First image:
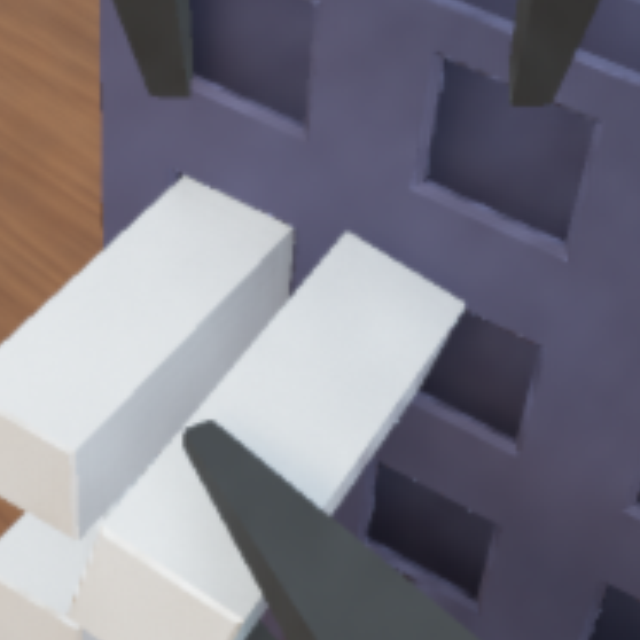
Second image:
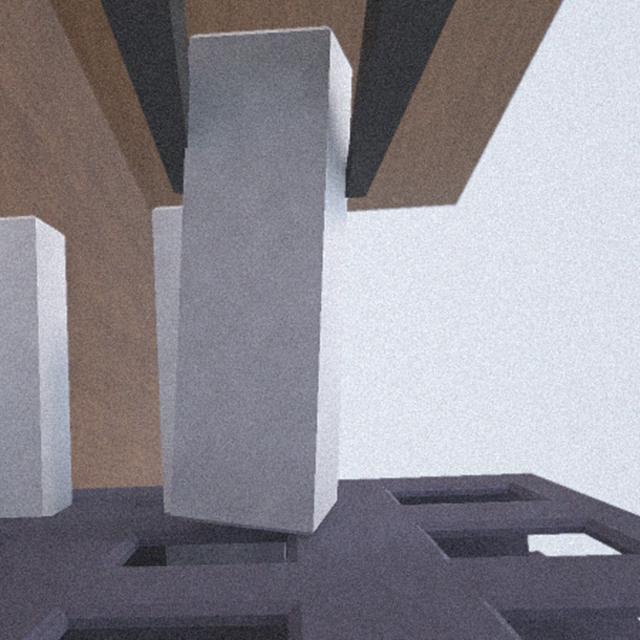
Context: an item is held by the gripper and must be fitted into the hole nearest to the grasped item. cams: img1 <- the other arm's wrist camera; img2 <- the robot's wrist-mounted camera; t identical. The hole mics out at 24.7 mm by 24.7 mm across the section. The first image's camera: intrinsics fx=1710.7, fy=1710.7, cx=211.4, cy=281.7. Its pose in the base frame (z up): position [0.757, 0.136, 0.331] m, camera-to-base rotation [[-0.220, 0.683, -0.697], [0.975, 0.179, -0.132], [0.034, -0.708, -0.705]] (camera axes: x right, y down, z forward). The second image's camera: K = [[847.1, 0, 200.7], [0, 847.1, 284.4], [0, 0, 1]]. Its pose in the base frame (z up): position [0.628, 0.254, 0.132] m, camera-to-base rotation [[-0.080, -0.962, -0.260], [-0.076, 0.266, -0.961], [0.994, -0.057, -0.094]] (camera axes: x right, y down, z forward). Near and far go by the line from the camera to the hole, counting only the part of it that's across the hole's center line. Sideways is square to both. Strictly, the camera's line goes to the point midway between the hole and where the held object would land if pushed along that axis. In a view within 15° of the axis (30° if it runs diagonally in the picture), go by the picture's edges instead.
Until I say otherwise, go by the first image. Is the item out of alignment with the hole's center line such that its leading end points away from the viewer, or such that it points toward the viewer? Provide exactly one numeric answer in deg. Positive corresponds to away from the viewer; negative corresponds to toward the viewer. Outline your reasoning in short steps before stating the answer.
If it were straight, the item would be seen about 50° from end-on
It's seen about 43° from end-on
Its tail end leans 50 - 43 = 7° toward the viewer, so its leading end points away from the viewer
Answer: 7
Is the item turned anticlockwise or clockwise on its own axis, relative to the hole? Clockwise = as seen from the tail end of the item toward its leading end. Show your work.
Across its leading end, its midline runs from (330, 277) to (438, 344)
Matched to the hole, that would run from (327, 287) to (442, 334)
So it's rolled about 12° clockwise
Answer: clockwise
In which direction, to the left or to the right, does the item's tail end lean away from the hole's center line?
right
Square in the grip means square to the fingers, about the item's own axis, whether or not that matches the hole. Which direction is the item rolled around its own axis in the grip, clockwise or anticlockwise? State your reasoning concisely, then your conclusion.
Across its leading end, its midline runs from (330, 277) to (438, 344)
Square in the fingers, that would run from (327, 288) to (442, 333)
So it's rolled about 14° clockwise
Answer: clockwise
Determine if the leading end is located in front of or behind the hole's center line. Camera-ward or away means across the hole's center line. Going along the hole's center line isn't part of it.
in front
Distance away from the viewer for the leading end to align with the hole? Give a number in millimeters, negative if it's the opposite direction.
2.4
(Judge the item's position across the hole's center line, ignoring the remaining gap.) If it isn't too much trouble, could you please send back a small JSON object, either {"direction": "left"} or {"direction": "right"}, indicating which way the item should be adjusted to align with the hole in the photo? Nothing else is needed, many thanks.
{"direction": "right"}
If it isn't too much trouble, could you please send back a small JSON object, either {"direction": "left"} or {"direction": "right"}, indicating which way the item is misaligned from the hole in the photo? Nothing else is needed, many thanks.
{"direction": "left"}
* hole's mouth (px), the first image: (458, 368)
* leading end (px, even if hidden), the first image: (384, 310)
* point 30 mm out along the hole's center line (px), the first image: (368, 482)
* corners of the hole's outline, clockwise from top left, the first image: (403, 286), (536, 350), (512, 448), (388, 385)
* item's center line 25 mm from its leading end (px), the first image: (318, 397)
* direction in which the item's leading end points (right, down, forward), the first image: [0.48, -0.53, 0.69]
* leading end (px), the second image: (258, 511)
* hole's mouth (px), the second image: (205, 545)
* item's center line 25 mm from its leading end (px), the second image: (263, 361)
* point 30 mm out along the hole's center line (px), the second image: (196, 346)
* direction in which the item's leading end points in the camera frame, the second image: [-0.04, 1.00, -0.02]
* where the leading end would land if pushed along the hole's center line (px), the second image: (258, 527)
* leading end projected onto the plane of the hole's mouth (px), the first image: (391, 301)
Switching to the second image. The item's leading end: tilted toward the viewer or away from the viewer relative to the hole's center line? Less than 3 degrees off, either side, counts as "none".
away
